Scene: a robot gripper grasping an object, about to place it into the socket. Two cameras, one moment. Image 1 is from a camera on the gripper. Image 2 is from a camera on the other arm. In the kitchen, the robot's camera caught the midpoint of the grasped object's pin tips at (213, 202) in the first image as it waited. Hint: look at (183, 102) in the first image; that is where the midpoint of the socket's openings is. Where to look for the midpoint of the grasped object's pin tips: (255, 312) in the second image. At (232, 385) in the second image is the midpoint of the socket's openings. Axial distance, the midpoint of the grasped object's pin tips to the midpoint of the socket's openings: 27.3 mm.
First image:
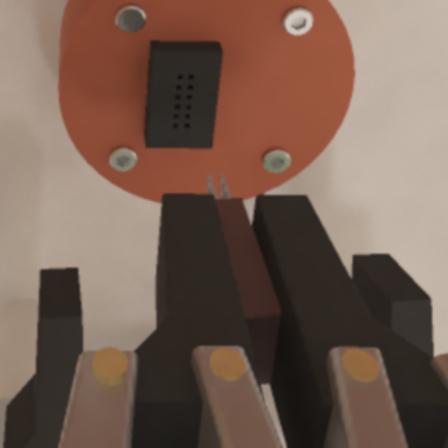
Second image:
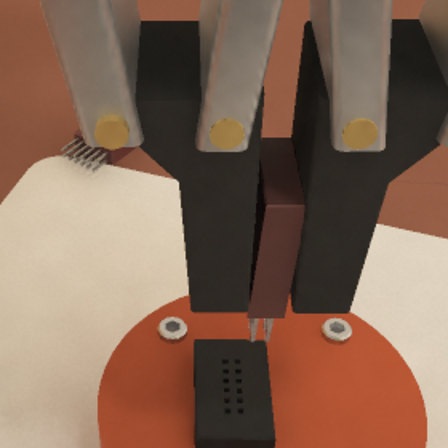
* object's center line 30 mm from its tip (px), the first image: (252, 335)
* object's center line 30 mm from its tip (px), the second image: (277, 185)
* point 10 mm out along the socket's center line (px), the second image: (235, 353)
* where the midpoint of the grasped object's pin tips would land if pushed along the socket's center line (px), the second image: (247, 405)
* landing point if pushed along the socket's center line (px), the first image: (193, 121)

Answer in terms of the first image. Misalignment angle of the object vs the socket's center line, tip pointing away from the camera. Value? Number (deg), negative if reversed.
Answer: -3

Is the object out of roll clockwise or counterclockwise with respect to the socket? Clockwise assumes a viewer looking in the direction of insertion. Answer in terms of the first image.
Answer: counterclockwise

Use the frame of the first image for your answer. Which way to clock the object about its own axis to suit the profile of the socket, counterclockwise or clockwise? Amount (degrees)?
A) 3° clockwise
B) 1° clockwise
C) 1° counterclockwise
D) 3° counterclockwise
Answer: A

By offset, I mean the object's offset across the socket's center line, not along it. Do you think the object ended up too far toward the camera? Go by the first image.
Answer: No

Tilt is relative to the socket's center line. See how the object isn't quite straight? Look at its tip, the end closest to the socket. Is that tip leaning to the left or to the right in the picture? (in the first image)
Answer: Left

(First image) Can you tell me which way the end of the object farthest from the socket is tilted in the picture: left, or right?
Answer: Right

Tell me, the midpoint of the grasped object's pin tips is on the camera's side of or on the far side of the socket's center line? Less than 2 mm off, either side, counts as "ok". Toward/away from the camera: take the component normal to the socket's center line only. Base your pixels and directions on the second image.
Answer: camera's side

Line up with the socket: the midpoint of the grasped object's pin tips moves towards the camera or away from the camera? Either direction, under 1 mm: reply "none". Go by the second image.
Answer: away

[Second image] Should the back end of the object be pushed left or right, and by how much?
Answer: Left, 3°

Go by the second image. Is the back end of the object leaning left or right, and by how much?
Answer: Right, 3°
